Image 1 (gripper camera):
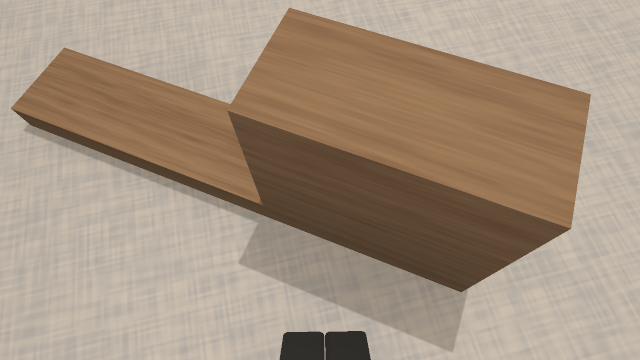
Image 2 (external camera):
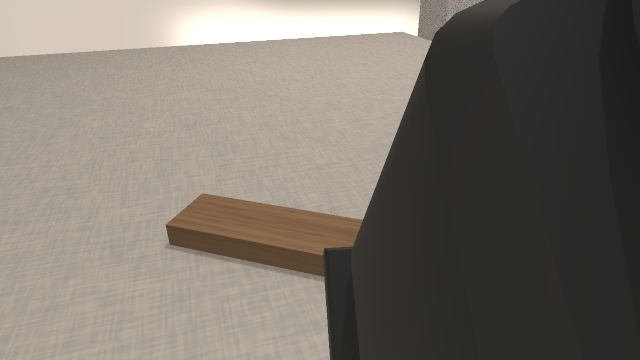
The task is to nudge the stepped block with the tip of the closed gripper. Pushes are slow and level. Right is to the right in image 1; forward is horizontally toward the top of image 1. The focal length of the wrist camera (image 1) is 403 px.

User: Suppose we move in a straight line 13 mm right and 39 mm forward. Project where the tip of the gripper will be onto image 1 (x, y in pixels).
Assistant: (368, 206)

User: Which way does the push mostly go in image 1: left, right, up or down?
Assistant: up

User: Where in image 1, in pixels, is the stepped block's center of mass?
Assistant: (328, 159)

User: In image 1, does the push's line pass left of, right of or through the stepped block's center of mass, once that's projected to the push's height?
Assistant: Right of it

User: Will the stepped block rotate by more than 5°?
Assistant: Yes

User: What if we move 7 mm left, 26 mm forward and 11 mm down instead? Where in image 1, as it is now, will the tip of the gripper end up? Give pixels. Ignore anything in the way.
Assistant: (301, 256)

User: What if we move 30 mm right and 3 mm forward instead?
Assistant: (438, 331)
